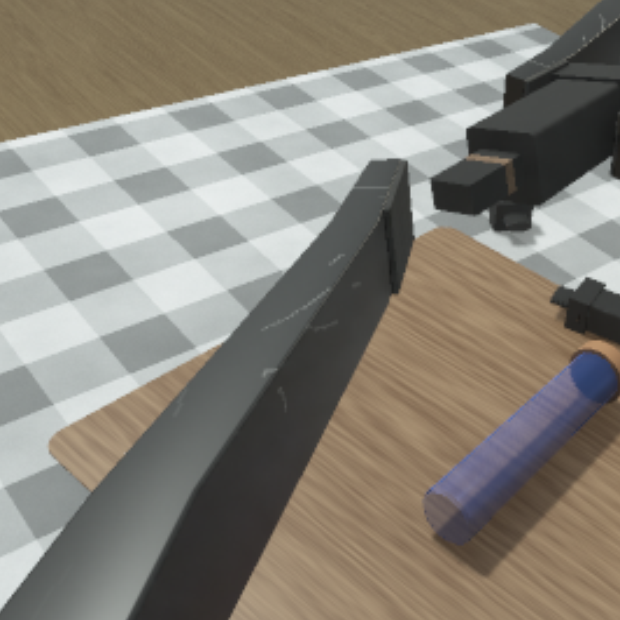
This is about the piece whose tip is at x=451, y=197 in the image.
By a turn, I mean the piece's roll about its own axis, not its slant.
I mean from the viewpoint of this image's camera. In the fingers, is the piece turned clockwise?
No
